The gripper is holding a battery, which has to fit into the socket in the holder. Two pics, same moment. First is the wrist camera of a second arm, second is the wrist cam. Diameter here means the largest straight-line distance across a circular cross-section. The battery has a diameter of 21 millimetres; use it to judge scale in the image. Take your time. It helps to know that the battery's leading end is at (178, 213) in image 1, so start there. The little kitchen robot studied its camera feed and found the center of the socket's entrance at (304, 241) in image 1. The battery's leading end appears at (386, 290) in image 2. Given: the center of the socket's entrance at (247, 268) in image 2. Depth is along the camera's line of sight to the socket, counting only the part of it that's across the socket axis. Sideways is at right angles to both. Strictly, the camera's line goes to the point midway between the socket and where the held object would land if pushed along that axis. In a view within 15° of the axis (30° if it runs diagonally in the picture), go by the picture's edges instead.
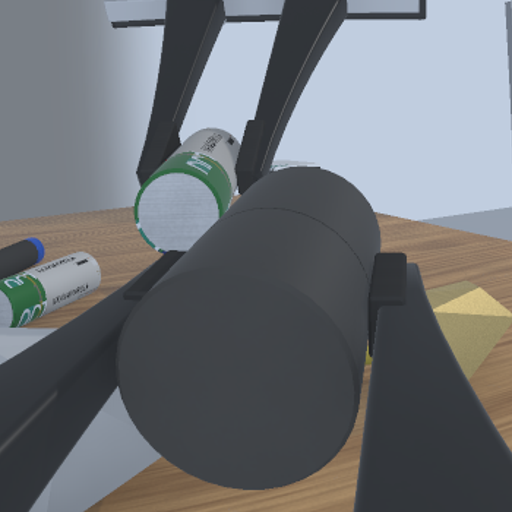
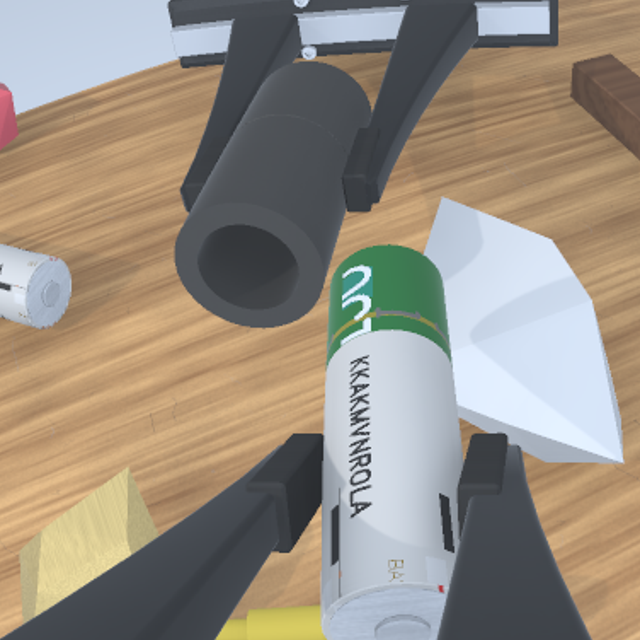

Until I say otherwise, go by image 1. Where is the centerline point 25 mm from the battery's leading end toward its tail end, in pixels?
(192, 190)

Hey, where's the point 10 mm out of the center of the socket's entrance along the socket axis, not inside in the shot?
(310, 229)

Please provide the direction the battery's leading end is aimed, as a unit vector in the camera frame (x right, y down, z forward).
[0.15, 0.21, -0.97]

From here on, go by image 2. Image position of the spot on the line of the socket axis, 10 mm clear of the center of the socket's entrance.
(235, 300)

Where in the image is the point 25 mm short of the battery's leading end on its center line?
(389, 385)

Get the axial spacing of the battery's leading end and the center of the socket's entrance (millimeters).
11.7

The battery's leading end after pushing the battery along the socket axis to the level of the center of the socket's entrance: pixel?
(394, 252)

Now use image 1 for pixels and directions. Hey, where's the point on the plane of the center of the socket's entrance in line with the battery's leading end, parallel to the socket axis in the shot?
(162, 227)

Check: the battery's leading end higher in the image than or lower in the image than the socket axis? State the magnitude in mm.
2.9 mm higher

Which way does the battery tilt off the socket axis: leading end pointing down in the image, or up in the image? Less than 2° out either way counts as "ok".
ok

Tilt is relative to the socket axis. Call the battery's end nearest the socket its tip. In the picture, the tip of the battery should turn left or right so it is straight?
left
